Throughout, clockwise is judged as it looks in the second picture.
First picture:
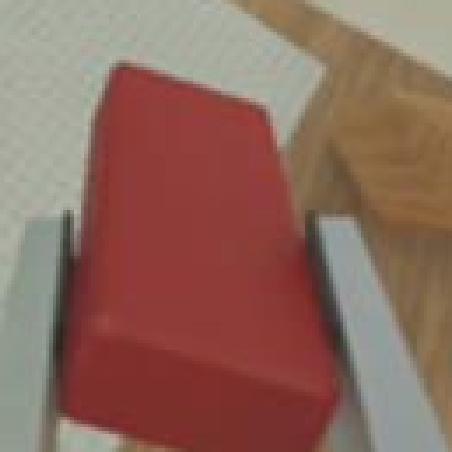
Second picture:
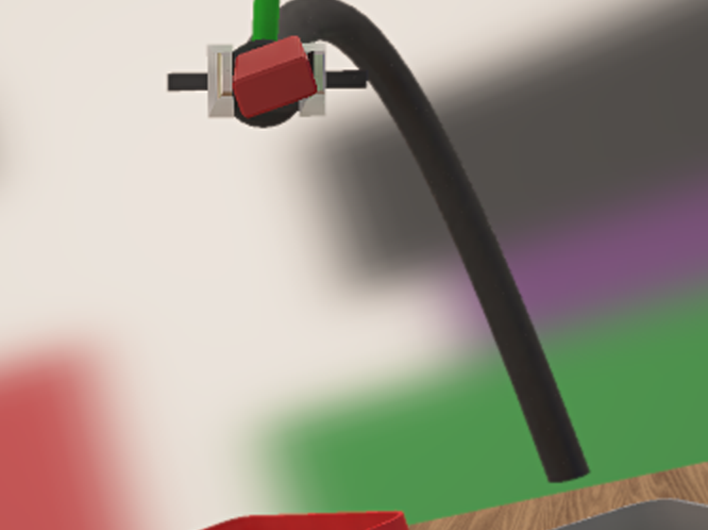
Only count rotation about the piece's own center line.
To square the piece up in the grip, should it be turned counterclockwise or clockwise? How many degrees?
19° clockwise
